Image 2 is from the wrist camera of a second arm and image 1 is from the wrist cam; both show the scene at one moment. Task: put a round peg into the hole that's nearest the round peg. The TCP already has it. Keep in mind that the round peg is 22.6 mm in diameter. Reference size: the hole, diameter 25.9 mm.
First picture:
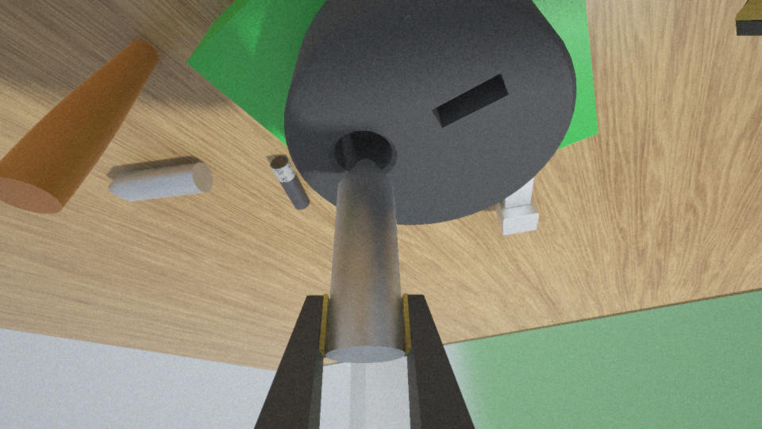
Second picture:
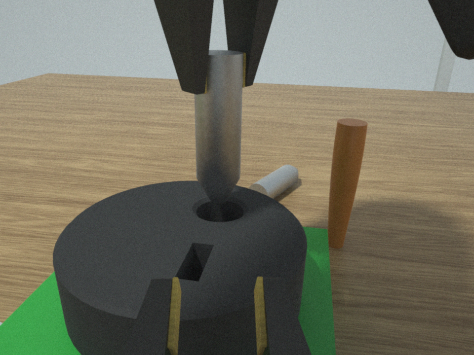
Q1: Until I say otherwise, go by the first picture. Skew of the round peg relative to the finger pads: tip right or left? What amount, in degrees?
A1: 0°
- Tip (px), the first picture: (366, 166)
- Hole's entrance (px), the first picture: (363, 157)
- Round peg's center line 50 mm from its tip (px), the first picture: (365, 274)
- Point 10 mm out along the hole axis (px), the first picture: (362, 174)
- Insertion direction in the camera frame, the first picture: [-0.02, -0.81, 0.58]
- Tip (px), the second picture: (218, 199)
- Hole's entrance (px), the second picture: (220, 208)
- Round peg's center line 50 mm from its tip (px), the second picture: (218, 106)
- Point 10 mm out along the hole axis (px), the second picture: (220, 191)
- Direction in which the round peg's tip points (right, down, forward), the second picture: [-0.02, 0.92, 0.40]
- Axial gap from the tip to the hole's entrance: 5.4 mm
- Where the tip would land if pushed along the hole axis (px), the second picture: (218, 208)
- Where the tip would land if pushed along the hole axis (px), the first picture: (366, 157)
